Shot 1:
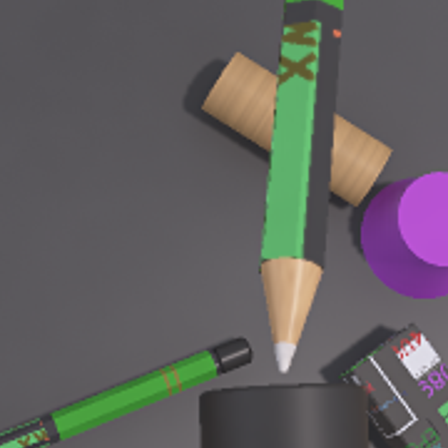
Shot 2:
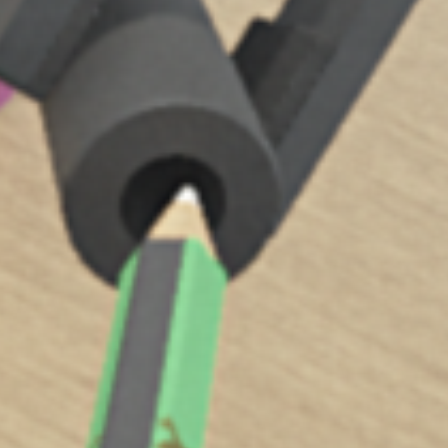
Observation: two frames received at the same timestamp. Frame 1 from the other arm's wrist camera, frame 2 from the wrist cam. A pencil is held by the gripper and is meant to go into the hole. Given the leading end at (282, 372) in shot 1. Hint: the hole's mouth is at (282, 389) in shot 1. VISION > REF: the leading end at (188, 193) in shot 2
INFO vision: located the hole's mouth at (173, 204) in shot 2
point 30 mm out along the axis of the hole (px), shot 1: (271, 111)
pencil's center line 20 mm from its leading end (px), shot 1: (297, 196)
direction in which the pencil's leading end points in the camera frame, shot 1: [-0.08, 0.88, -0.47]
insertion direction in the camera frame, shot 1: [0.04, 0.97, -0.25]
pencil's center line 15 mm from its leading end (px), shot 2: (169, 303)
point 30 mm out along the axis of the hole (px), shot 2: (234, 392)
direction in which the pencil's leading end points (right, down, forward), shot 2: [0.14, -0.58, 0.80]
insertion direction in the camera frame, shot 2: [-0.09, -0.47, 0.88]
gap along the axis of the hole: 2 mm
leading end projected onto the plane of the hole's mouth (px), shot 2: (185, 184)
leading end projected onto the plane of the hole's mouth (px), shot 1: (283, 388)

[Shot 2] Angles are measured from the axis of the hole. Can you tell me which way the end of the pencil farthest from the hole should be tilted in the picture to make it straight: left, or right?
Right

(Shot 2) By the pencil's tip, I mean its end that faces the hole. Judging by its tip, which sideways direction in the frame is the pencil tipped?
Right

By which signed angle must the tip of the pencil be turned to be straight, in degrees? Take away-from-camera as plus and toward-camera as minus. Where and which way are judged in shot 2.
+3°

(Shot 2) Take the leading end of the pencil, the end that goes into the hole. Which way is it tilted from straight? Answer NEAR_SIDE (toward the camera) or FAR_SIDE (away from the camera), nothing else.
NEAR_SIDE

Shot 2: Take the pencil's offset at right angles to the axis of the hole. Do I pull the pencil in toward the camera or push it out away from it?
Push it out away from the camera, 1 mm.

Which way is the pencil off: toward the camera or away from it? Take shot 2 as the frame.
Toward the camera, 1 mm.
